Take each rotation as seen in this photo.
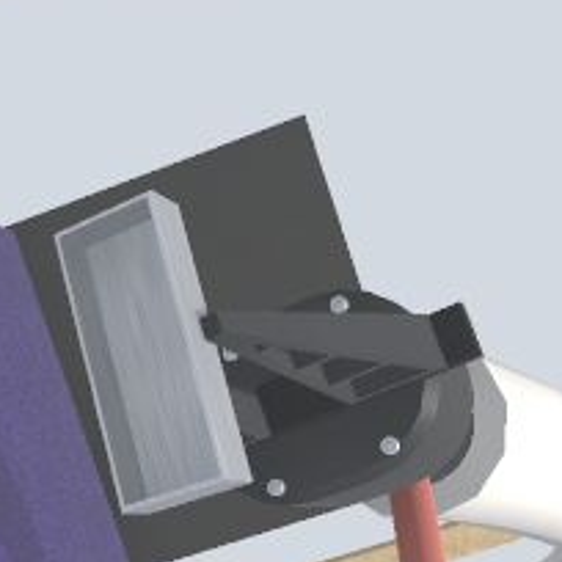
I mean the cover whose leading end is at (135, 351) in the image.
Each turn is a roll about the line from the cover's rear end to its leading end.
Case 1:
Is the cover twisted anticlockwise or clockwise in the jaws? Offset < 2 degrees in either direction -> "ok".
Clockwise

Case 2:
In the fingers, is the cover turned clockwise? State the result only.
Yes
